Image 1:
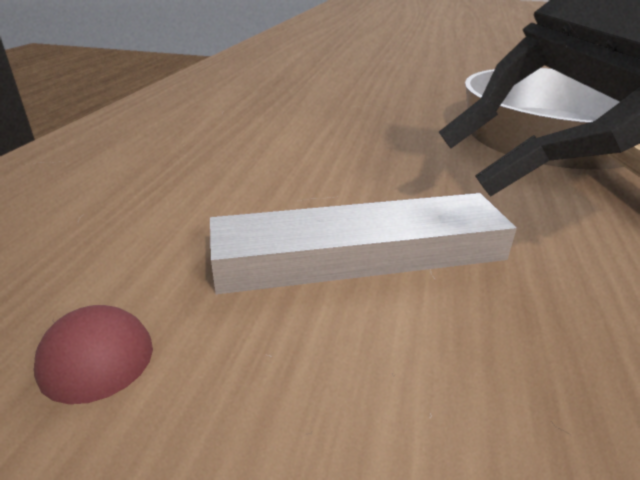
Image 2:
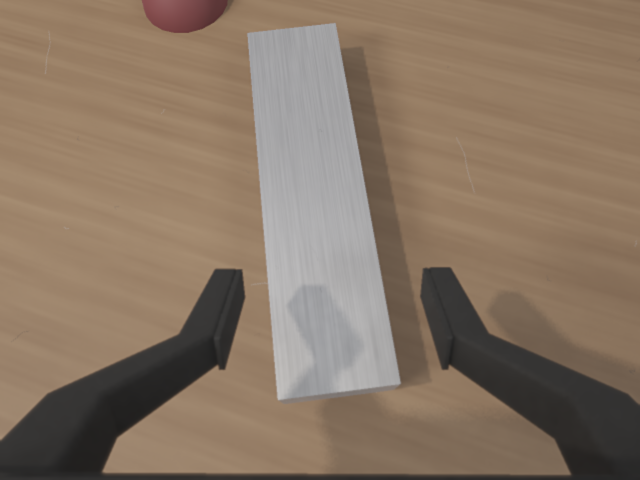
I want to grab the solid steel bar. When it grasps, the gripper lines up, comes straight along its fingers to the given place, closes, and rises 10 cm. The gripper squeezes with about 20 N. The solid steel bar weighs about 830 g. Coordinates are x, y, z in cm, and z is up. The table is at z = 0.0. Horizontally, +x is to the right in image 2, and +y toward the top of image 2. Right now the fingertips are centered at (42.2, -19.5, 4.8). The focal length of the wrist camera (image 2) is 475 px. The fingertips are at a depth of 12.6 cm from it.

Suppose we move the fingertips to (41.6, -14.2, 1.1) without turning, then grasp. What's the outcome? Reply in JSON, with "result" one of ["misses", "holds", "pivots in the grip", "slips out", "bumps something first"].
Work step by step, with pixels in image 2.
Open fingertips: (252, 181) and (376, 179)
Their height above the table: 1.1 cm
Way in: clear.
The fingers overlap it by 1.8 cm from their tips.
Width at the pads: 3.9 cm
Once gripped, the pads press on it about 10° from head-on.
Weight: about 830 g
Center of mass: (312, 192)
The pads can hold that.
Answer: {"result": "holds"}
